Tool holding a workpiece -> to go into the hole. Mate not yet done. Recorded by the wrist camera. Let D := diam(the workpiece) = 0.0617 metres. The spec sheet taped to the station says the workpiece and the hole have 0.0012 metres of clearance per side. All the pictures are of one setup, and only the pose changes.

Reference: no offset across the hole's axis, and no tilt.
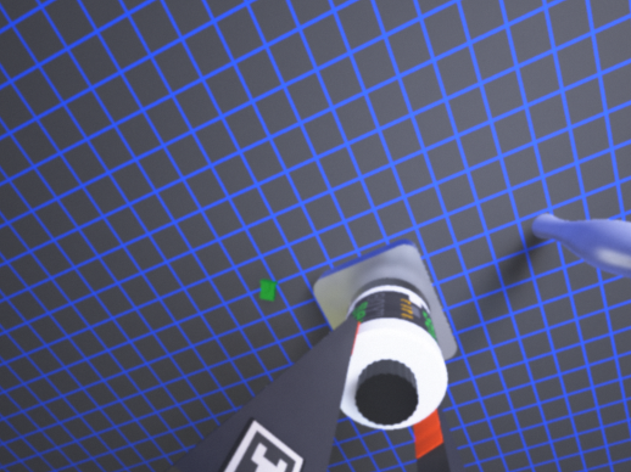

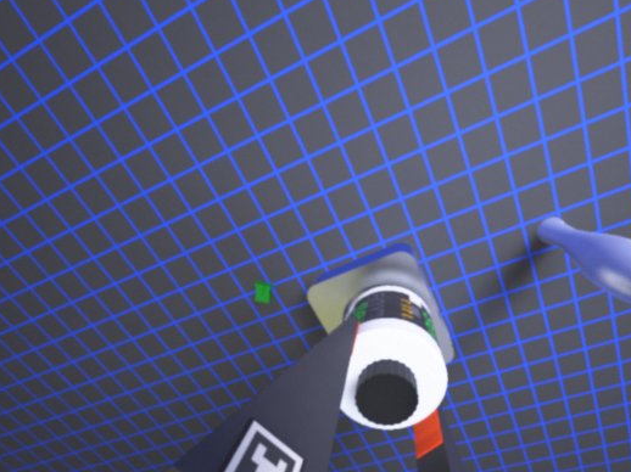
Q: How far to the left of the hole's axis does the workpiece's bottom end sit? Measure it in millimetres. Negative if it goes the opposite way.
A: -3

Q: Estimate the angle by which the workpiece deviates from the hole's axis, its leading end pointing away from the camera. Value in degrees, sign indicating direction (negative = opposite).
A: +5

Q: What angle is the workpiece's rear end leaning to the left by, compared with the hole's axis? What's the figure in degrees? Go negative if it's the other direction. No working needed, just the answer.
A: -1
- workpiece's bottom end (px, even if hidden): (388, 325)

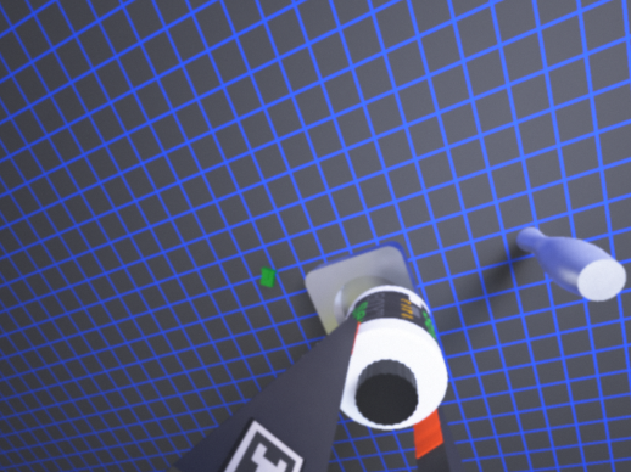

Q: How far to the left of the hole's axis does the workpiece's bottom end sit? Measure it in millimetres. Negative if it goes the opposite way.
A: -16

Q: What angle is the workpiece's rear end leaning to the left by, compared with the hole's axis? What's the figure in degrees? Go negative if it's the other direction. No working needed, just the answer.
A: -6
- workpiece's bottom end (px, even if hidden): (388, 325)

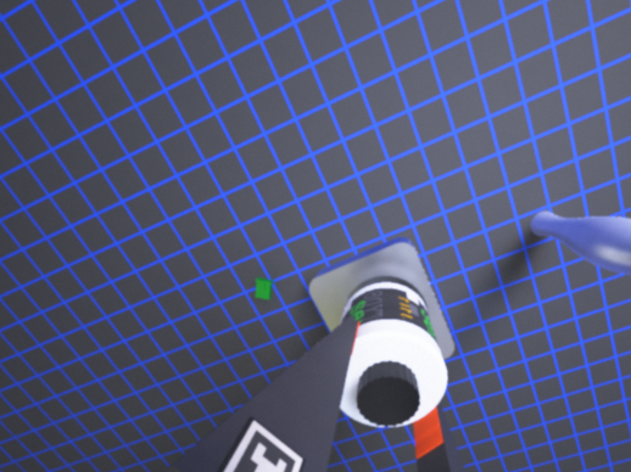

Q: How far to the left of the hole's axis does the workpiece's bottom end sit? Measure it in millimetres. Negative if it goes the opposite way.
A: 0

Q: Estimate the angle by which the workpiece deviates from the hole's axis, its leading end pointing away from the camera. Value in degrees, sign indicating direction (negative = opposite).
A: -3

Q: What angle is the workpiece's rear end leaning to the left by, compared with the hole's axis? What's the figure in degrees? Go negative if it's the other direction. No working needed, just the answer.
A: -3
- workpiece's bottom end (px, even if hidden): (385, 321)

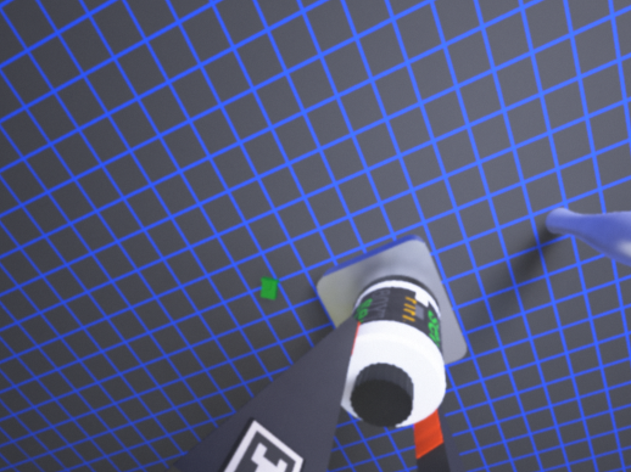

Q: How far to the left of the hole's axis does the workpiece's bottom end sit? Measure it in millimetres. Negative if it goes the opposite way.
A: 0

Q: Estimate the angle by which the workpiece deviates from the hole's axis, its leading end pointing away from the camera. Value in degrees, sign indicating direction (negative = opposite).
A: -5

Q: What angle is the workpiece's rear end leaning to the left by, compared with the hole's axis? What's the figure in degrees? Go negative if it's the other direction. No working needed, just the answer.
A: +6
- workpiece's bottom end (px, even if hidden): (396, 319)

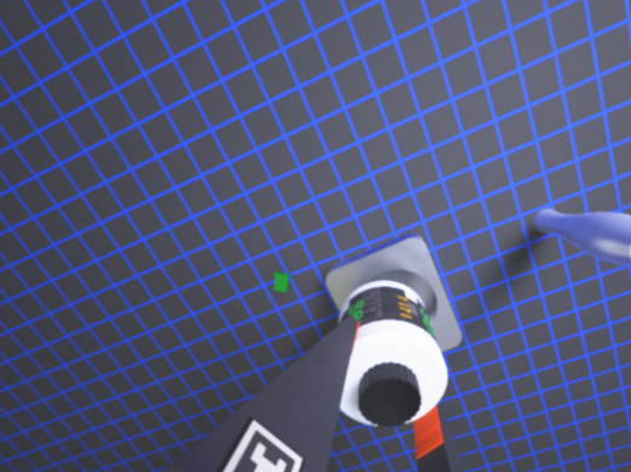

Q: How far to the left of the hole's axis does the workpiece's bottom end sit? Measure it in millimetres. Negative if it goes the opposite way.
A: +11

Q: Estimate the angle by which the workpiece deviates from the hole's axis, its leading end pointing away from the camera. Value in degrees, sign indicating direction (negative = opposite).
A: -5

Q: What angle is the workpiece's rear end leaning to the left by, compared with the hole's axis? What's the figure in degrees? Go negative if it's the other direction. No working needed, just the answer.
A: -4
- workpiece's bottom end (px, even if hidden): (383, 319)

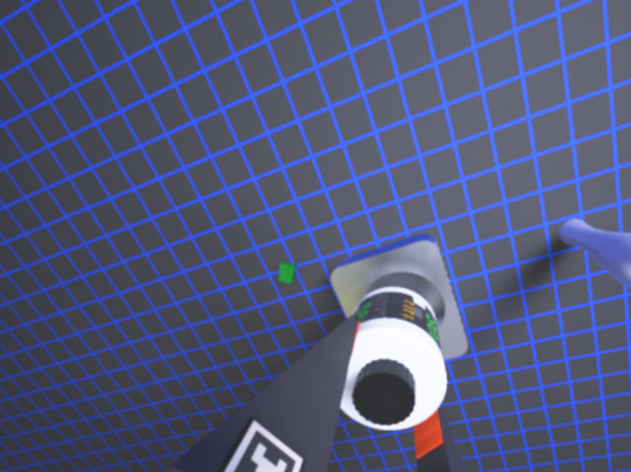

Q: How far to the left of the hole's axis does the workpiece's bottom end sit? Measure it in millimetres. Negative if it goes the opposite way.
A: +6

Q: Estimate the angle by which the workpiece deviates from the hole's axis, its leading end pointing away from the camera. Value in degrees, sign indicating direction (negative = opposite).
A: +4

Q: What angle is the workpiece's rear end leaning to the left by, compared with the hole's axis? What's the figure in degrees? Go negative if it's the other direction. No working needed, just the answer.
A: 0
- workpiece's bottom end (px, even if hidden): (393, 326)

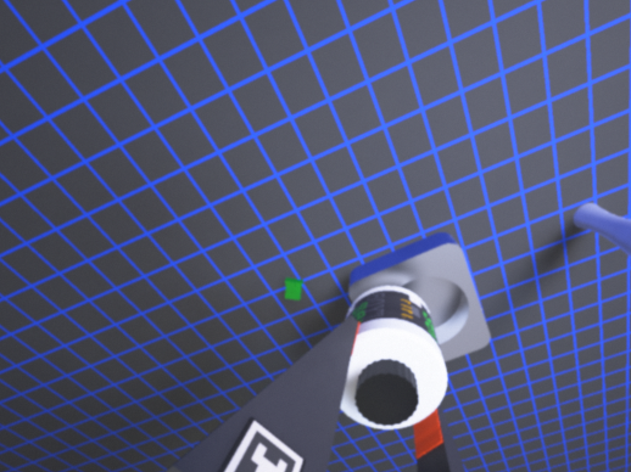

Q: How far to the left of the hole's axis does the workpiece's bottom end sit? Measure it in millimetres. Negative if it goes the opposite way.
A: +29

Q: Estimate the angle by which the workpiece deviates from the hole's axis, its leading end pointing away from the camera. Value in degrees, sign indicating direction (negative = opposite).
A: +12

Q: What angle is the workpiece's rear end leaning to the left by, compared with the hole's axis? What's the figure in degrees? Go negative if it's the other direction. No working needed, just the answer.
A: +3
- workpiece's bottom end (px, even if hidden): (388, 325)
